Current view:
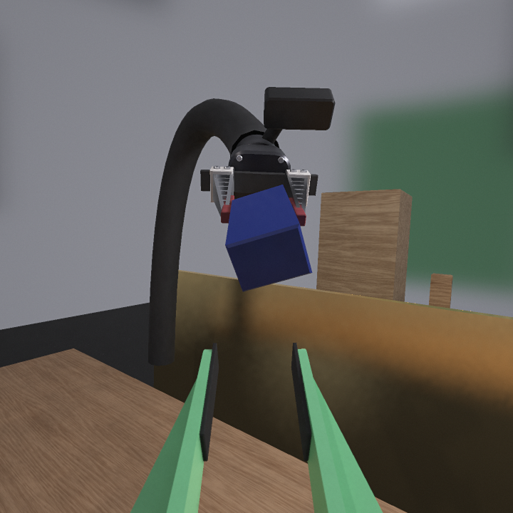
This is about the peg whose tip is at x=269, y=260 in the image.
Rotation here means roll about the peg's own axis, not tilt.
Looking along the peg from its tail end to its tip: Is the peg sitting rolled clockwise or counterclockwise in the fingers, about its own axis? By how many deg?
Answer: 20° clockwise
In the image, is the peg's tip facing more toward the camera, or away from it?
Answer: toward
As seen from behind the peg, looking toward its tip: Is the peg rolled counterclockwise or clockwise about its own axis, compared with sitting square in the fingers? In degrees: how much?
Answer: 20° clockwise
